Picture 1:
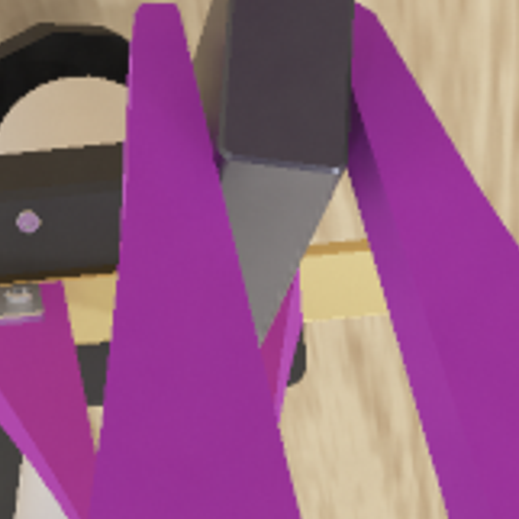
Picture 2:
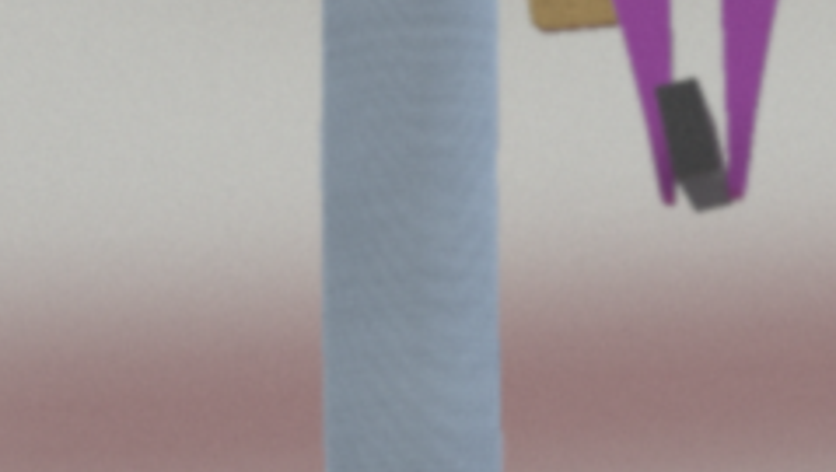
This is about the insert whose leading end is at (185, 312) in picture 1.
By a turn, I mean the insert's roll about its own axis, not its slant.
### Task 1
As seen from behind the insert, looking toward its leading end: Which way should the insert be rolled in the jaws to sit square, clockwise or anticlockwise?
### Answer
Anticlockwise
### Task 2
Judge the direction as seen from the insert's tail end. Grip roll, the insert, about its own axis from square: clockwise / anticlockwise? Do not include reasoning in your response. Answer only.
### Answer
Clockwise
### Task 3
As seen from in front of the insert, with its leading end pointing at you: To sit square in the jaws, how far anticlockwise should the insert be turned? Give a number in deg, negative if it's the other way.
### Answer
-9.0
